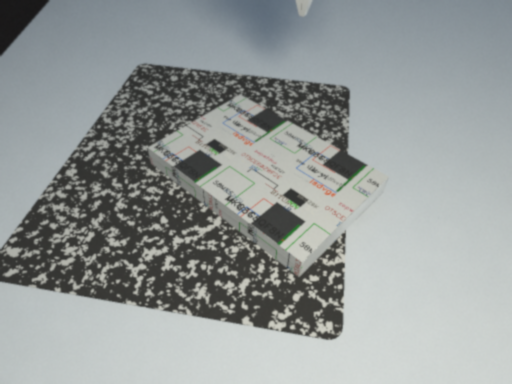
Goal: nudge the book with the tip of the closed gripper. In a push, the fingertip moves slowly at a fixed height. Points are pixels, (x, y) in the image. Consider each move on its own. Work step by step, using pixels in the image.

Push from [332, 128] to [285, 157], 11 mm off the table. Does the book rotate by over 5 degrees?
Center of mass: [264, 169]
The line of the push goes through the center of mass.
That leaves almost no lever to turn it.
Answer: No

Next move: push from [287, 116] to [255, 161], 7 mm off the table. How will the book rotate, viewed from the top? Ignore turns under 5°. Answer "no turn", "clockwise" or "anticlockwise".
Center of mass: [264, 169]
Looking along the push, its line passes 15 mm right of the center of mass.
Pushing on the right turns it counterclockwise.
Answer: anticlockwise

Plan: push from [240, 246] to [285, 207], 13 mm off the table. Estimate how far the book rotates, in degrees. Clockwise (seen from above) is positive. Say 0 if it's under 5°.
Center of mass: [264, 169]
Looking along the push, its line passes 49 mm right of the center of mass.
Pushing on the right turns it counterclockwise.
Answer: -17
